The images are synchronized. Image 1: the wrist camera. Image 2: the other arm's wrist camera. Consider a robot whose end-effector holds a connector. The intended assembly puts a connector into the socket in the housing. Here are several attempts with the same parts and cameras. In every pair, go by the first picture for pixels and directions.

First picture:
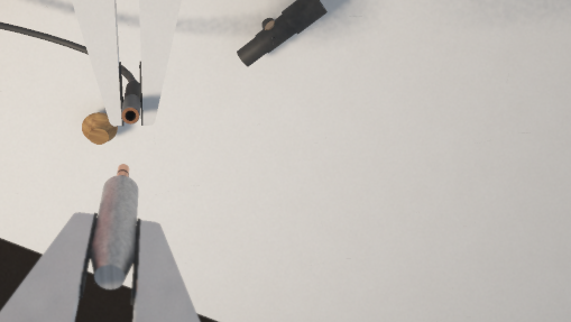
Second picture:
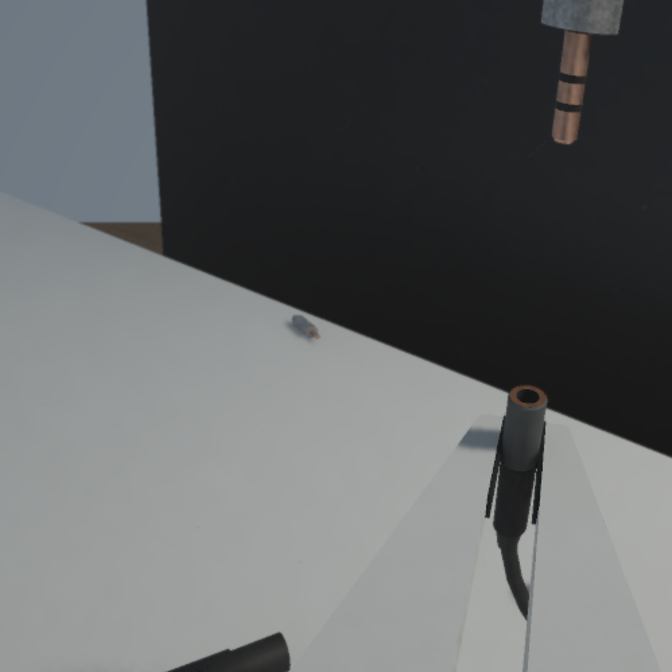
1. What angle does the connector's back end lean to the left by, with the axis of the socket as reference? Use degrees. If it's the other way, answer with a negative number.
0.0

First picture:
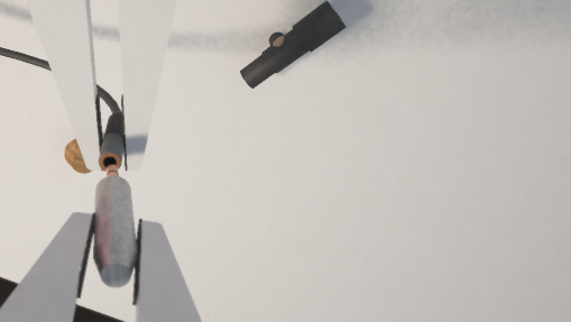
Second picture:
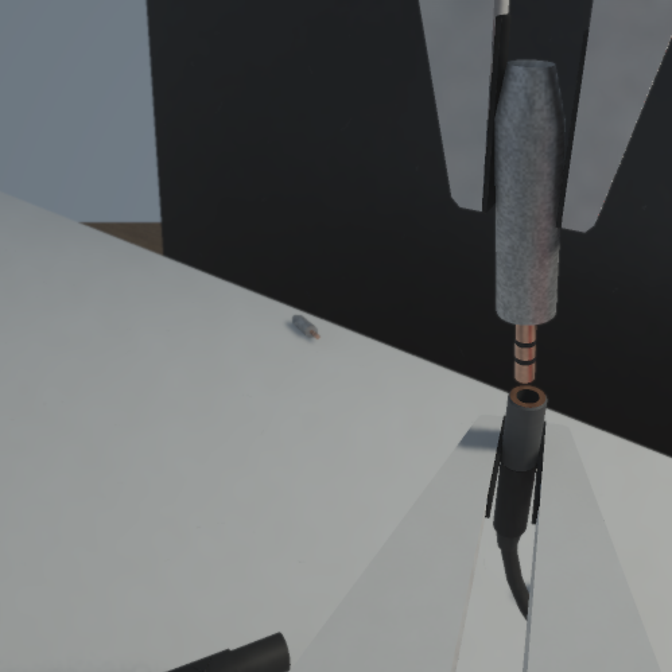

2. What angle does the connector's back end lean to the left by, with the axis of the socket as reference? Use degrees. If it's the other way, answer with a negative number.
-5.0

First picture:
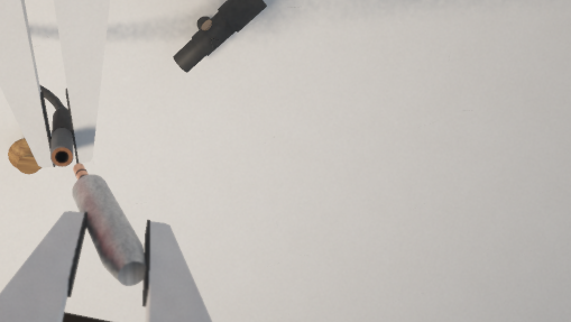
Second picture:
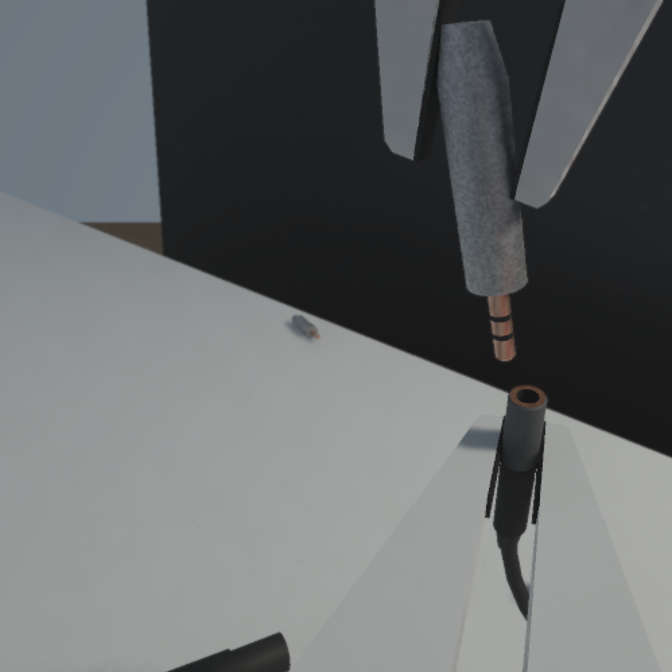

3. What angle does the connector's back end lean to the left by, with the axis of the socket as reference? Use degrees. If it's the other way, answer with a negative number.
-11.5

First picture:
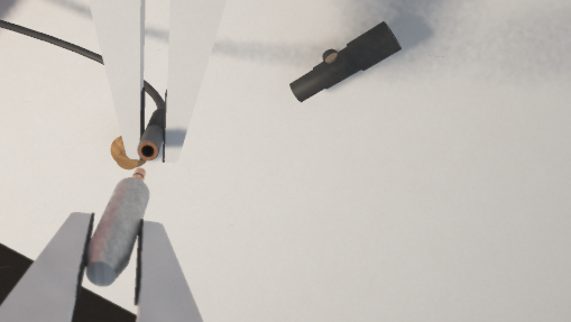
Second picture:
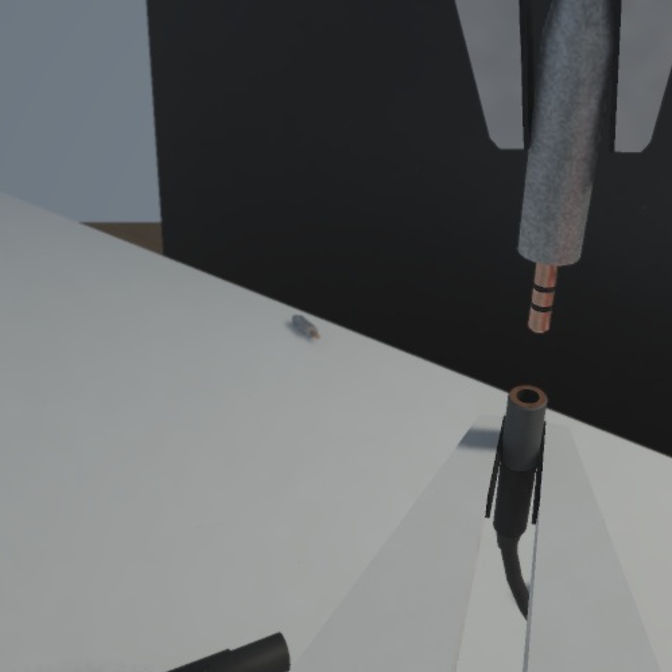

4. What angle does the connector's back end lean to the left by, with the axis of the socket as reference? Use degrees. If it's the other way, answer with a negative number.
0.0
